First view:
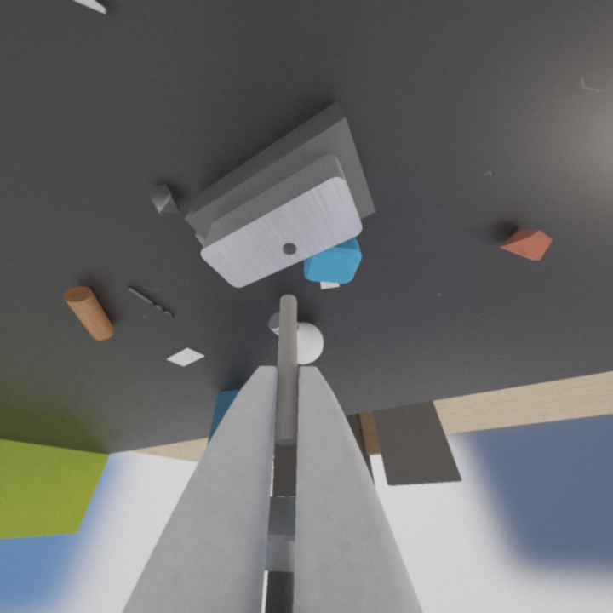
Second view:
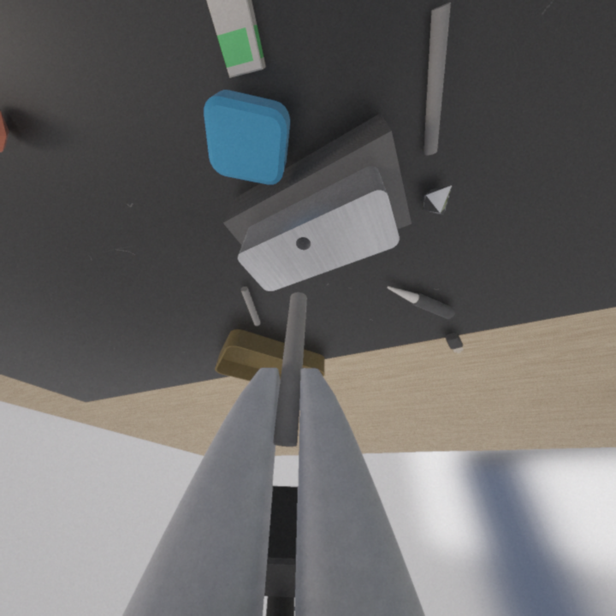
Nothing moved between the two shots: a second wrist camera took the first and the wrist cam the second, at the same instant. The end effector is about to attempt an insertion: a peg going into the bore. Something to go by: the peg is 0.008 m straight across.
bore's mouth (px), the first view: (289, 249)
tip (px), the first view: (288, 300)
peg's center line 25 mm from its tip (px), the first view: (287, 342)
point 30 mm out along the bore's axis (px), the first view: (289, 283)
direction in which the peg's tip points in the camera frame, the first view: [-0.03, -0.75, 0.66]
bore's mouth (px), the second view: (303, 243)
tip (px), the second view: (298, 297)
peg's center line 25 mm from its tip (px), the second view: (294, 342)
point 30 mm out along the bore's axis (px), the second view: (300, 277)
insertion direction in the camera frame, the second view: [0.06, -0.77, 0.64]
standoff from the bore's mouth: 4.31 cm
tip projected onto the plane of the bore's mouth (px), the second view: (303, 245)
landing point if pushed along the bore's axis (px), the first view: (289, 247)

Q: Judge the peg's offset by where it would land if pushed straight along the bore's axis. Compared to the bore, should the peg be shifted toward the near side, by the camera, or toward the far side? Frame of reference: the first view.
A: Toward the far side, 1.1 mm.

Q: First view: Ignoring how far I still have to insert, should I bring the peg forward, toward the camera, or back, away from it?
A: I should bring it back.

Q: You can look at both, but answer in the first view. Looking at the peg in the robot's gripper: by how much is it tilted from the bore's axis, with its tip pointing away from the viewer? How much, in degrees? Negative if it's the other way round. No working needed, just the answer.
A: 1.7

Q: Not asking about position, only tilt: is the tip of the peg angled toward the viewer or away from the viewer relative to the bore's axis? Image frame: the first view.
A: away
